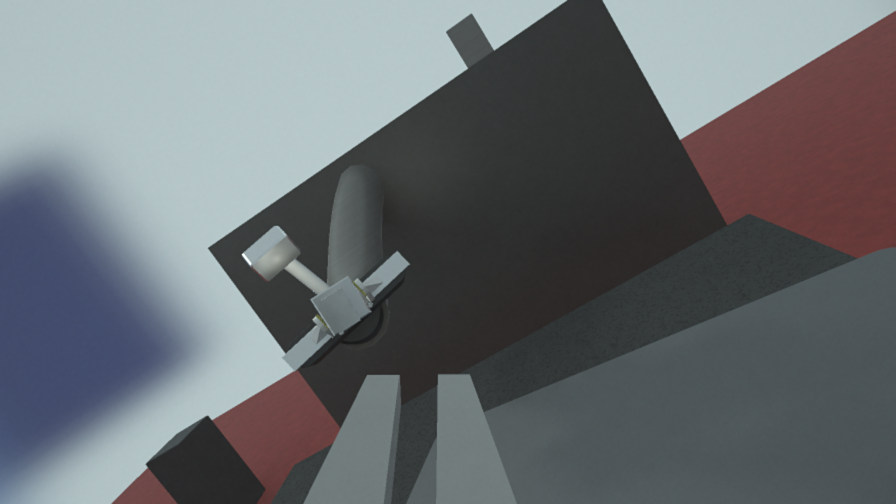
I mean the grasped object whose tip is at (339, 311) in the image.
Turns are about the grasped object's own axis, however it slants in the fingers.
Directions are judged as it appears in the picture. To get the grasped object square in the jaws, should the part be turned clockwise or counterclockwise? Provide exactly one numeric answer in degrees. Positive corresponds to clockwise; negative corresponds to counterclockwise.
-11
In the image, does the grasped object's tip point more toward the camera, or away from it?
toward
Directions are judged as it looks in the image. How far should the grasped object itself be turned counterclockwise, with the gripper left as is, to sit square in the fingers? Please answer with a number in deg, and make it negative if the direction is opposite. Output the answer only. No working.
11
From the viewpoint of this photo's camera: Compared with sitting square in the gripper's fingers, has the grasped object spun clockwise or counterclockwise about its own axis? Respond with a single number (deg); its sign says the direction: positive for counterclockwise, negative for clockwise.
-11
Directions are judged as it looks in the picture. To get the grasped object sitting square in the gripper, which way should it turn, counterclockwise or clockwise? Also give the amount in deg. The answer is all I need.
11° counterclockwise
